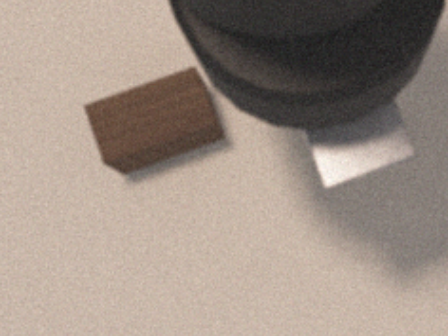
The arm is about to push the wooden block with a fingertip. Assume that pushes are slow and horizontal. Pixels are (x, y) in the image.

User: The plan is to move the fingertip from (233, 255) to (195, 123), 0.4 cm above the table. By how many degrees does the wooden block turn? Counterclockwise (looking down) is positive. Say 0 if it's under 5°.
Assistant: 40

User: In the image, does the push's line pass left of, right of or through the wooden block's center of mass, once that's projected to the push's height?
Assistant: Right of it

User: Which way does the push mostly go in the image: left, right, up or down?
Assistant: up
